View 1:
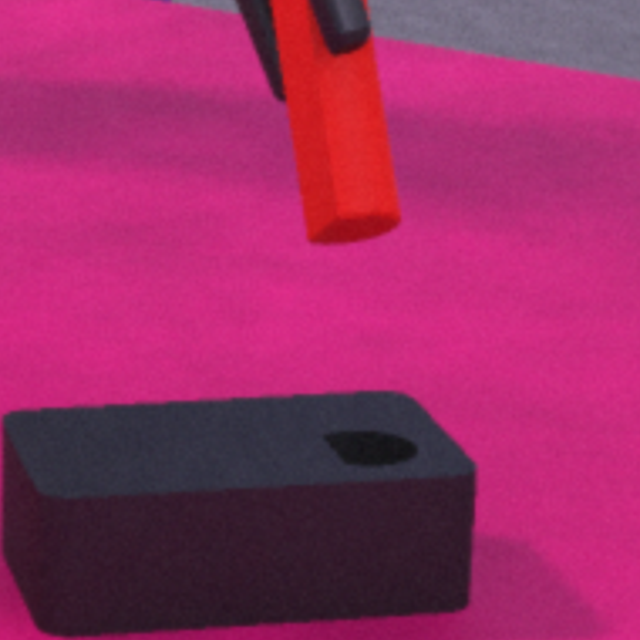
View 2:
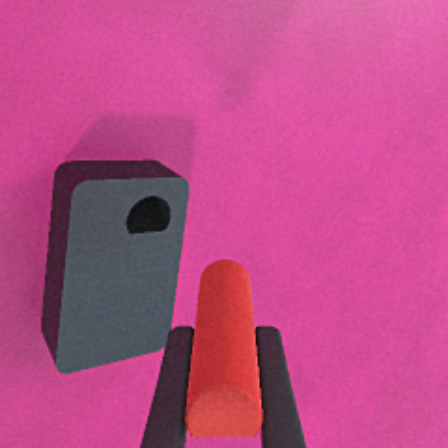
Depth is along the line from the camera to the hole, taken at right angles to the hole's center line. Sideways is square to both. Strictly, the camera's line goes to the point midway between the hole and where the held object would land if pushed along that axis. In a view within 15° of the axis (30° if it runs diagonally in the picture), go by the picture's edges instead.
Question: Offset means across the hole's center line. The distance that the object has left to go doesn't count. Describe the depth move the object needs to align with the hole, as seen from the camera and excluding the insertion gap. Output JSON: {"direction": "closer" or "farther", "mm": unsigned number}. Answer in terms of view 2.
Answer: {"direction": "closer", "mm": 11}

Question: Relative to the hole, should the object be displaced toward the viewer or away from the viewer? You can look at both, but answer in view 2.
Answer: Toward the viewer

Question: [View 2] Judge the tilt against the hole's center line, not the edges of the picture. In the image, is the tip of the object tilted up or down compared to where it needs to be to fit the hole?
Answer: up

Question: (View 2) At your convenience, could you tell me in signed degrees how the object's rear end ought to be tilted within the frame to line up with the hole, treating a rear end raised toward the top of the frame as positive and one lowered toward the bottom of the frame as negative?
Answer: +22°

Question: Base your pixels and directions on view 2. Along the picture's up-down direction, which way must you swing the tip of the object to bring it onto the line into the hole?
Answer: Downward

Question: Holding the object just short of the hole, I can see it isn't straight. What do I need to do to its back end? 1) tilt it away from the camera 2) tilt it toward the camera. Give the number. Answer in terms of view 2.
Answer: 1

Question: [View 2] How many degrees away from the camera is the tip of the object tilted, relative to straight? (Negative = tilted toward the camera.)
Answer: 24°

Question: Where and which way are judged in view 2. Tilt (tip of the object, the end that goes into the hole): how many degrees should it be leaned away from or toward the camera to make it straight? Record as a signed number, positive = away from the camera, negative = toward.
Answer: -24°

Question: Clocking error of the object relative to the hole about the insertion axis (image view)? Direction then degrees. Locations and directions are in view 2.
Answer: CCW 8 deg

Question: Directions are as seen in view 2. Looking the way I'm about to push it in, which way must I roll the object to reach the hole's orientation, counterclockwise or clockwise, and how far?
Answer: Clockwise, 8°.
